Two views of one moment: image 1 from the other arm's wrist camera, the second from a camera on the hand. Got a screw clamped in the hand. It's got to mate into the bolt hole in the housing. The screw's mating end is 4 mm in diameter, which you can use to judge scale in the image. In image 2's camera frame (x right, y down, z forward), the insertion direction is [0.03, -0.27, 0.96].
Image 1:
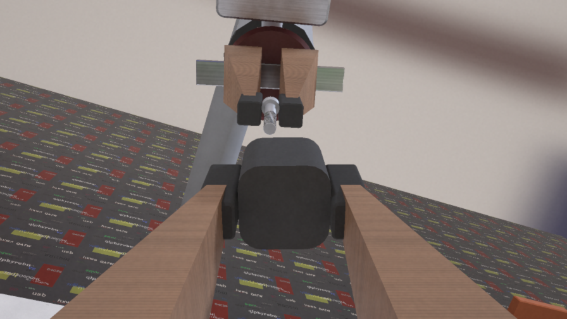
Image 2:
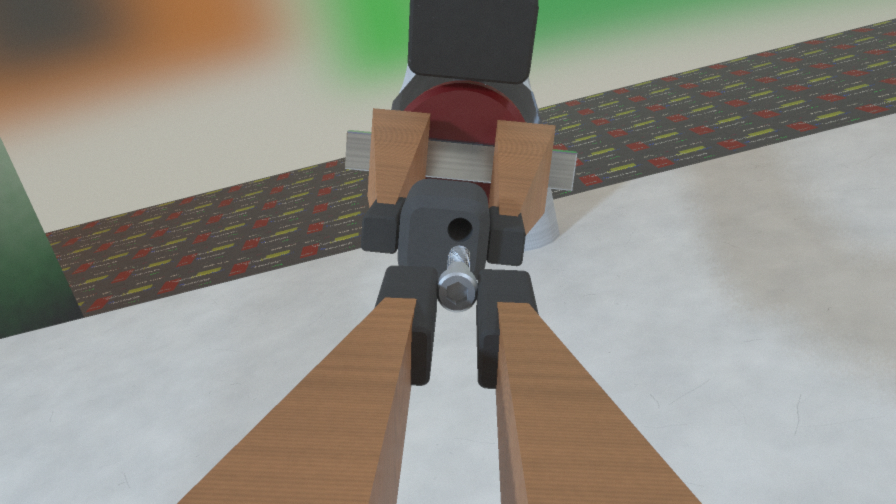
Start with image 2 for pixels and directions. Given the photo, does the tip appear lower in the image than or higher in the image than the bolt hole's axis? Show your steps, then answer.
Tip at x=459, y=255, bolt hole at x=460, y=229
Gap along the axis ≈ 24.2 mm
Pushed straight in, it lands at x=460, y=224
Its miss has a component of 5.2 px up in the image
Scale that way ≈ 4.55 px/mm
Offset = 5.2 / 4.55 = 1.1 mm
=> higher
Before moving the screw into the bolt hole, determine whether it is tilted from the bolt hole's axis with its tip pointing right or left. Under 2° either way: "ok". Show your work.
Tip at x=459, y=255
20 mm back along its center line: x=457, y=283
If it were straight, that would be at x=457, y=290
The difference has a component of 0.1 px left
At about 6.41 px/mm, that's 0.1 / 6.41 = 0.0 mm
Its back end leans asin(0.0 / 20) = 0° that way
=> ok
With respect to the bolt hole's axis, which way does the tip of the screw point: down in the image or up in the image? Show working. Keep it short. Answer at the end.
Tip at x=459, y=255
20 mm back along its center line: x=457, y=283
If it were straight, that would be at x=457, y=290
The difference has a component of 7.3 px up in the image
At about 6.1 px/mm, that's 7.3 / 6.1 = 1.2 mm
Its back end leans asin(1.2 / 20) = 3° that way, so its tip points down in the image
=> down
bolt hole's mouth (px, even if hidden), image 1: x=269, y=159
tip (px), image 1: x=269, y=129
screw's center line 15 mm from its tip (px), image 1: x=270, y=114
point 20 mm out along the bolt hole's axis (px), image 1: x=269, y=136
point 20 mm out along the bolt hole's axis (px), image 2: x=458, y=255
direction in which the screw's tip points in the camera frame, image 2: [0.03, -0.21, 0.98]
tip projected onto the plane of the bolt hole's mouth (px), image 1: x=269, y=155
